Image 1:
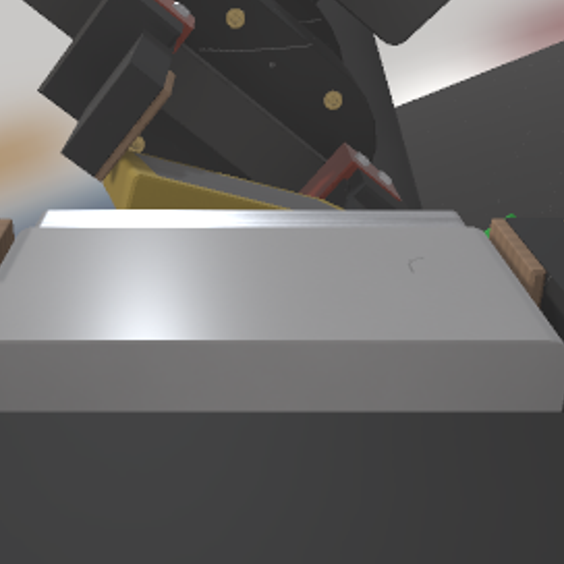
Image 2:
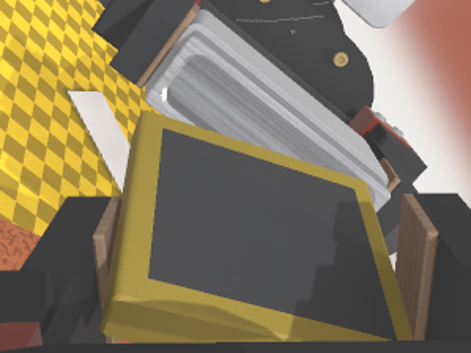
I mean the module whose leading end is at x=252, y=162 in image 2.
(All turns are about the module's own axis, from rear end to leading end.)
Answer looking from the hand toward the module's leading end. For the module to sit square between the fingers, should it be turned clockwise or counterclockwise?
counterclockwise
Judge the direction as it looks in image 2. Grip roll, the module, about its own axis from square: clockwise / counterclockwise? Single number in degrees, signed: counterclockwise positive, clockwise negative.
-23
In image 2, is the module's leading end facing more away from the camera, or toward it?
away
